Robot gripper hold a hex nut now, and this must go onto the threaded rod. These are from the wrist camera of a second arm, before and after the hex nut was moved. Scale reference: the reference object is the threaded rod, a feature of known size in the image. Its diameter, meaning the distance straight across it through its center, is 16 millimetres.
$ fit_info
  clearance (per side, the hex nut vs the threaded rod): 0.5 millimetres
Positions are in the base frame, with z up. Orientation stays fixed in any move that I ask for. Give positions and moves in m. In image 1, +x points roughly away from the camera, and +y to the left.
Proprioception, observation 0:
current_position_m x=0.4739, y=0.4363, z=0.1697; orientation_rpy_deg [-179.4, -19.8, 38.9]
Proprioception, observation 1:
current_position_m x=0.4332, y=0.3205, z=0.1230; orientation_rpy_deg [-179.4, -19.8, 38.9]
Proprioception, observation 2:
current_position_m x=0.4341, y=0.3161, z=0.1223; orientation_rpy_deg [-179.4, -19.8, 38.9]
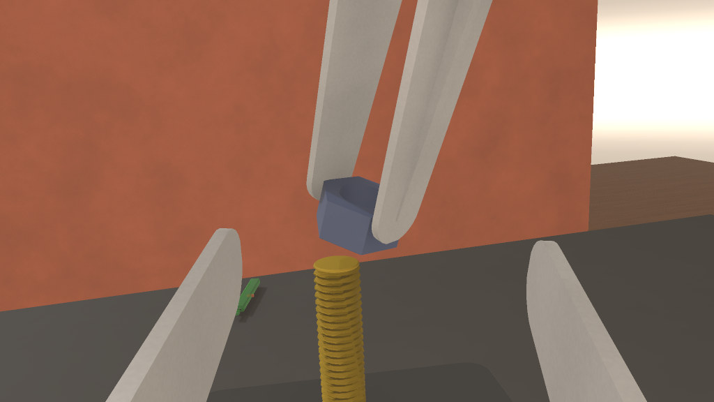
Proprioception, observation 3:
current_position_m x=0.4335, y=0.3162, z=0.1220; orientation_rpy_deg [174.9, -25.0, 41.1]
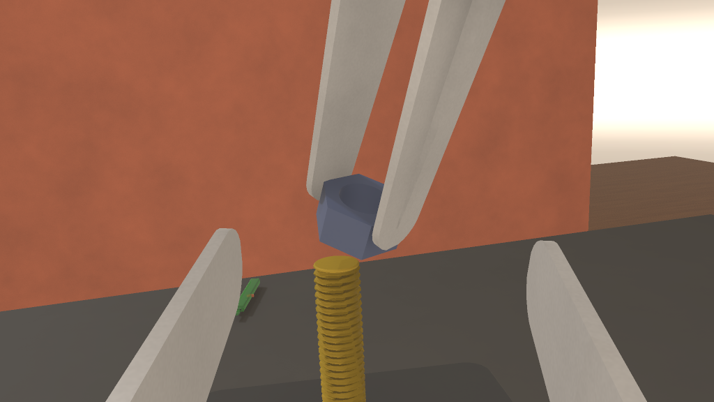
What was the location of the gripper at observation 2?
x=0.4341, y=0.3161, z=0.1223

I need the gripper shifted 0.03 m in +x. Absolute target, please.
x=0.4635, y=0.3162, z=0.1220
